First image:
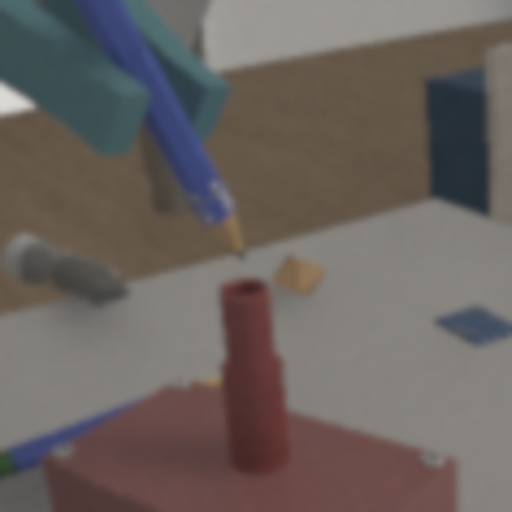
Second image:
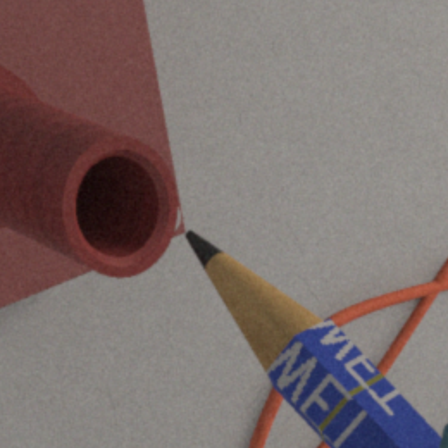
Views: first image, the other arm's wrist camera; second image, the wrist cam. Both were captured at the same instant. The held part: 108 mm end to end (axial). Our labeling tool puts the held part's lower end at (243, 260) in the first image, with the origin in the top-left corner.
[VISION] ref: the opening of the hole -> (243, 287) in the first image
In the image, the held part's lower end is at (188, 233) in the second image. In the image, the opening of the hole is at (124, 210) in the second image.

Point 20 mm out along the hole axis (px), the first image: (237, 221)
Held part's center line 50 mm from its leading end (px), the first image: (166, 120)
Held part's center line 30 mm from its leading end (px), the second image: (379, 437)
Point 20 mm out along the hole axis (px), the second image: (259, 271)
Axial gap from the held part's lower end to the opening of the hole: 8.7 mm
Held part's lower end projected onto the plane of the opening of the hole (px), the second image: (133, 209)
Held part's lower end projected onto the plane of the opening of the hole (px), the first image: (246, 288)

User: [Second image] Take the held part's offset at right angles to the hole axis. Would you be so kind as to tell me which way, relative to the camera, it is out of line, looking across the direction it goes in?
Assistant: Away from the camera

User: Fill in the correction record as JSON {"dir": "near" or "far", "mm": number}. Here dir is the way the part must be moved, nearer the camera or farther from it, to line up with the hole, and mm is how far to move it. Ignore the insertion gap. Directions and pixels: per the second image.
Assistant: {"dir": "near", "mm": 1.1}

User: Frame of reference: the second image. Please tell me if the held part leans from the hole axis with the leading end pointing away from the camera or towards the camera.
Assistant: Towards

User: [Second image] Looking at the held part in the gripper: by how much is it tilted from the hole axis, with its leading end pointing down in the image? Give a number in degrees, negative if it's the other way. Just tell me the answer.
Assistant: -21.9

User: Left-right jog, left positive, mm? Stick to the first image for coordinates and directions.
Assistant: 0.8 mm

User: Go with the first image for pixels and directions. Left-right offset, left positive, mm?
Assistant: -0.8 mm

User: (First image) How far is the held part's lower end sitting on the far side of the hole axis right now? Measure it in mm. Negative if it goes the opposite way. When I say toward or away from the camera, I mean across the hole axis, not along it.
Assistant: -0.9
